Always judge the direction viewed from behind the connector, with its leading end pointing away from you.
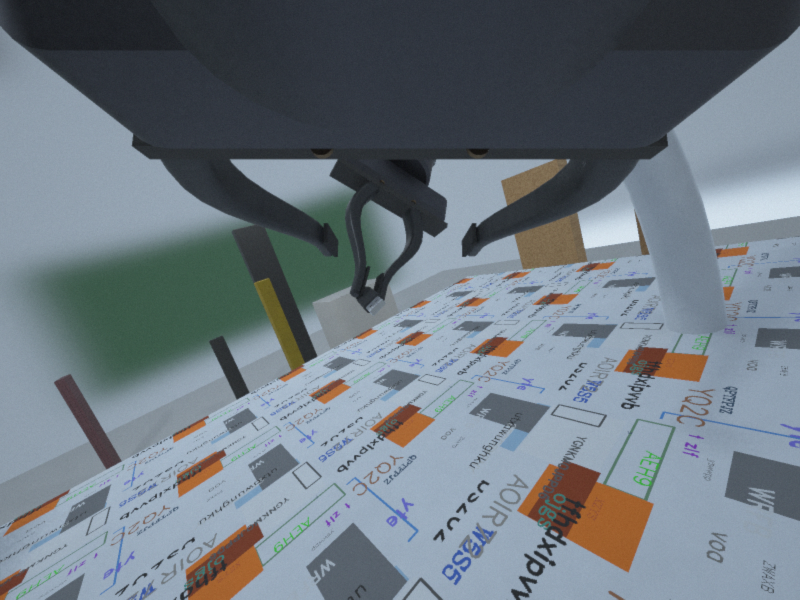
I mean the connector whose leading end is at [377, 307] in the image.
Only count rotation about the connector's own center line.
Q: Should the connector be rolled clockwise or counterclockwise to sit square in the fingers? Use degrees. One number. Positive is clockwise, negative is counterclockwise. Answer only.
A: 21

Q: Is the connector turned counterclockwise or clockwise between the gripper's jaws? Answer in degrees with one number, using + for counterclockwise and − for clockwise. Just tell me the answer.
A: 21
